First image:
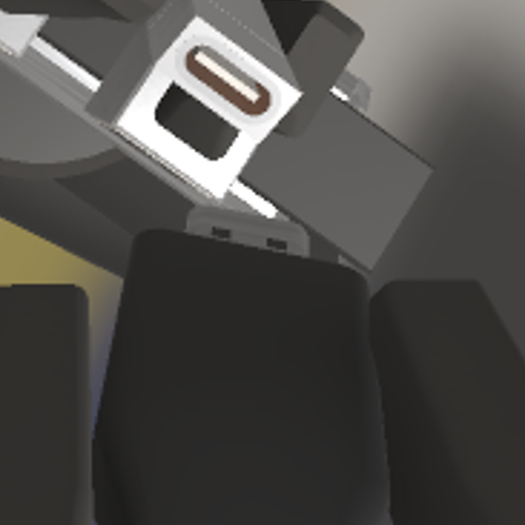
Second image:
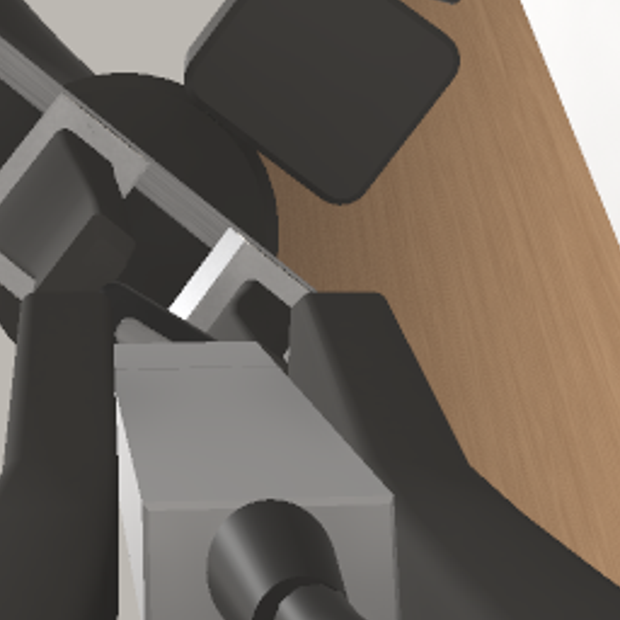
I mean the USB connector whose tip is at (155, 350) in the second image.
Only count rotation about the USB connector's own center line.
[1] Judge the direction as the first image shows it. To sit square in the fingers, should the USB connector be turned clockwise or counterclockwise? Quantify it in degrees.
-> counterclockwise, 8°
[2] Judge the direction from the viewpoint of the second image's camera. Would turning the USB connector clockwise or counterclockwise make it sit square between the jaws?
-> clockwise
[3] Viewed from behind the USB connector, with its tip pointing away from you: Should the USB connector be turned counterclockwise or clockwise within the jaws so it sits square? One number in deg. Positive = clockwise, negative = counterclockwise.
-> -8
